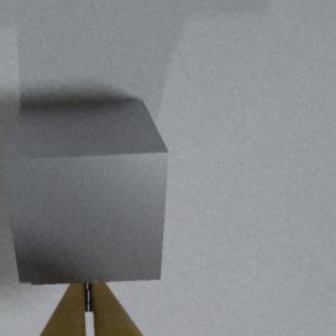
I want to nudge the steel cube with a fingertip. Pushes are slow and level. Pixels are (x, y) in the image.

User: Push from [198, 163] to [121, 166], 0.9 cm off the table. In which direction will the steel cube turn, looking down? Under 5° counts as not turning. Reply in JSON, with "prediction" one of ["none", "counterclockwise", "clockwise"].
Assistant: {"prediction": "none"}
